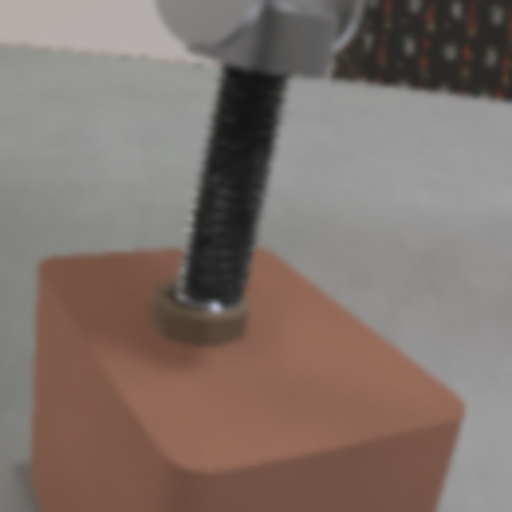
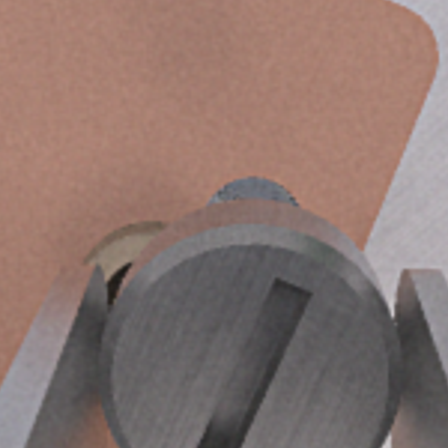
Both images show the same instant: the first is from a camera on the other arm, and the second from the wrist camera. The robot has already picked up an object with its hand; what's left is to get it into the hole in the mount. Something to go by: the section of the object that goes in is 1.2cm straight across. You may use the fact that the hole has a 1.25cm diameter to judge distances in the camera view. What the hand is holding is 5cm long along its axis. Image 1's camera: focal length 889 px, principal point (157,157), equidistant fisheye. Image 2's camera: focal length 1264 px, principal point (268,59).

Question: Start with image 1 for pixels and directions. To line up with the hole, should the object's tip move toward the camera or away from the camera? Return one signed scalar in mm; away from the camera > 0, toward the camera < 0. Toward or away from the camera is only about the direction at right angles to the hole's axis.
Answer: 15.9
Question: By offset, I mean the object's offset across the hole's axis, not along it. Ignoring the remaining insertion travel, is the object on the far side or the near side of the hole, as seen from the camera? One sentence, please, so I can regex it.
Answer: It is on the near side.
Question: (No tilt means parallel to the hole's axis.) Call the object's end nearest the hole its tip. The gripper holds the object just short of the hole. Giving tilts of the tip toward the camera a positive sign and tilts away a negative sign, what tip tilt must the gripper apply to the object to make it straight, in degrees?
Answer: -4°
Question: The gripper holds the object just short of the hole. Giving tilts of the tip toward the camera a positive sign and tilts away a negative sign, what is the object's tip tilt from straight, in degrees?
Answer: +4°
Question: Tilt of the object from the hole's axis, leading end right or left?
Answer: Left
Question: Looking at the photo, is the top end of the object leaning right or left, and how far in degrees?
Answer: Right, 5°
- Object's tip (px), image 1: (208,298)
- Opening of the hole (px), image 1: (200,296)
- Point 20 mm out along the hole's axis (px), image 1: (212,195)
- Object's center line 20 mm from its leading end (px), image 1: (232,183)
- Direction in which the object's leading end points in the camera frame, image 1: [-0.18, 0.96, 0.21]
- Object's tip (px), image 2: (252,226)
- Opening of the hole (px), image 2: (151,308)
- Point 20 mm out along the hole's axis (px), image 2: (157,367)
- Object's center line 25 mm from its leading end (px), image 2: (251,286)
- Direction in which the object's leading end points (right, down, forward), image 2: [-0.01, -0.09, 1.00]
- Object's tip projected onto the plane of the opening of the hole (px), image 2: (246,212)
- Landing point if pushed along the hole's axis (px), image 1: (203,336)
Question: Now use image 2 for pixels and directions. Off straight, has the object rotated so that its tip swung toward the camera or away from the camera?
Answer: Away from the camera
